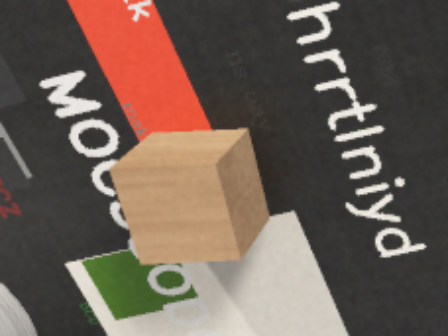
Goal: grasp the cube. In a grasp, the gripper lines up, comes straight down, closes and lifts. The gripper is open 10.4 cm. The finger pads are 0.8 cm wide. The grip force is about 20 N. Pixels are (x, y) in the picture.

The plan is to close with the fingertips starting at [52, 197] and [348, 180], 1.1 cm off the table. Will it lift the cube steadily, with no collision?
Yes
